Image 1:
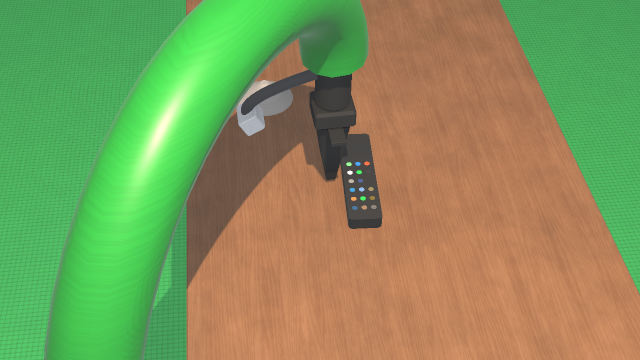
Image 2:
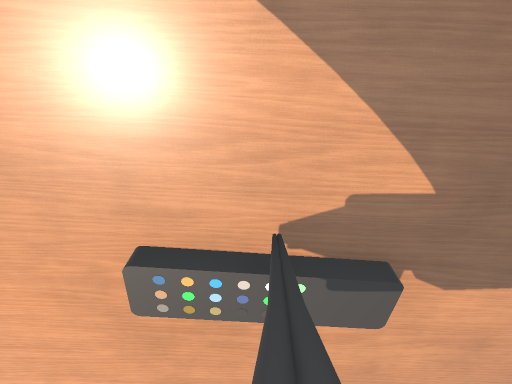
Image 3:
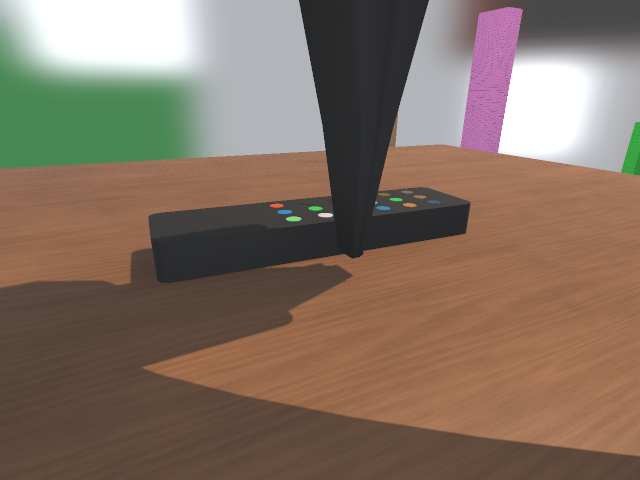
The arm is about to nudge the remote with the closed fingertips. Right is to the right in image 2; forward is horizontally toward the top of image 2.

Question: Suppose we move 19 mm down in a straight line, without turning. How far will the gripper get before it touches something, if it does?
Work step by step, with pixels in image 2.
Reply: Path of the gripper's tip: (276, 241) to (274, 221)
Height above the table: 7 mm to -12 mm
After 7 mm, a finger hits the table at (275, 227).
Answer: About 7 mm
